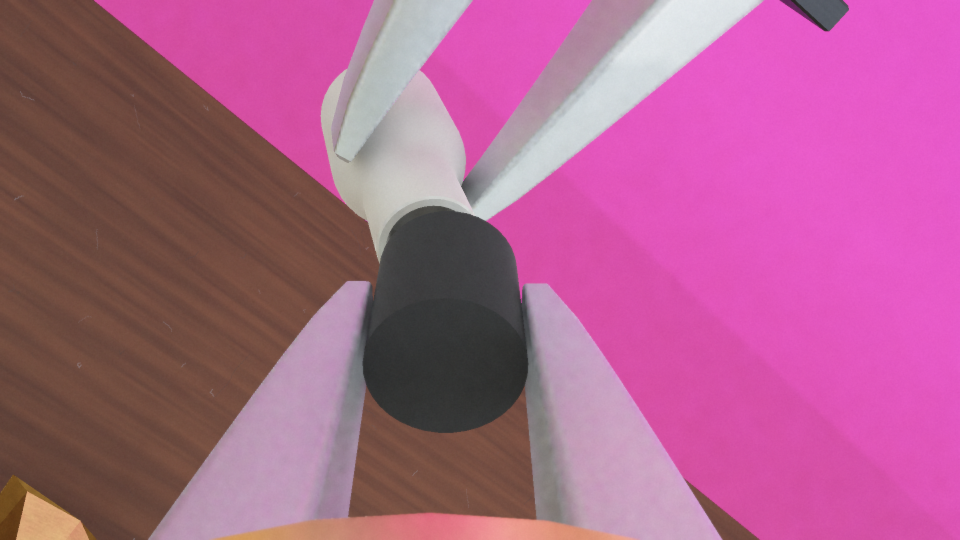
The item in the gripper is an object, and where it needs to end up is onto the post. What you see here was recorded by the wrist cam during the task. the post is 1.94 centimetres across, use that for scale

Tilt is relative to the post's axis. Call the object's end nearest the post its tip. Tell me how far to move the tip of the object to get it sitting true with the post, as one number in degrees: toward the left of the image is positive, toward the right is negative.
11°

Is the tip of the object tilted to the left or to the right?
The tip is tilted to the right.

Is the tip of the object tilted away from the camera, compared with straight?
Yes

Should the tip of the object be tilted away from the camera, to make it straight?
No

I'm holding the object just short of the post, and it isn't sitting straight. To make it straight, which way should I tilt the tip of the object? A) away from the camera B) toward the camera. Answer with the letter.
B

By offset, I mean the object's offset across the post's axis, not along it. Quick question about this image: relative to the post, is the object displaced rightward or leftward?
It's displaced rightward.
